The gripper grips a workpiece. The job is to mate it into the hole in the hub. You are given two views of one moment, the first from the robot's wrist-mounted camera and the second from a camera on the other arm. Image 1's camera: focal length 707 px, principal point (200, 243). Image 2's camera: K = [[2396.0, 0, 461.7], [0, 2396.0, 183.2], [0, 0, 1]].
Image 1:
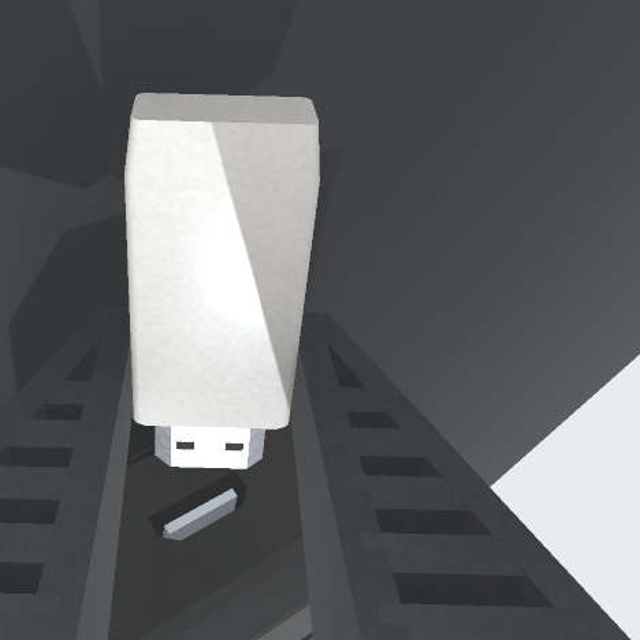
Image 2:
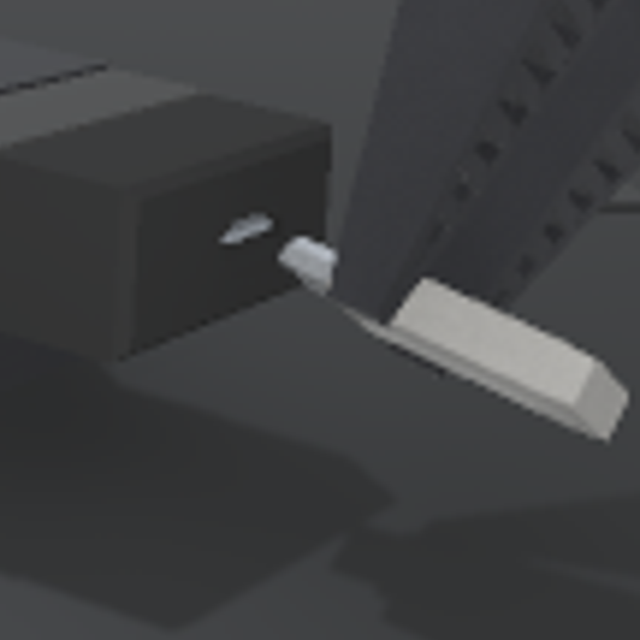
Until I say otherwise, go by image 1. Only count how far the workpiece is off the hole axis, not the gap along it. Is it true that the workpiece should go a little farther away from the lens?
No
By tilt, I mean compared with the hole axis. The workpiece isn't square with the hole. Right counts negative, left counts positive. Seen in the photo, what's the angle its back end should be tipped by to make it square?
-5°
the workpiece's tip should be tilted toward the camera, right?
no
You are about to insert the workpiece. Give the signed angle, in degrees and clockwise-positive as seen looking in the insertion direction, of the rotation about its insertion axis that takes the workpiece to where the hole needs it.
-34°
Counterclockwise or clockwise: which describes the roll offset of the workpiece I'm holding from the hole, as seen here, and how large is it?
Clockwise, 34°.
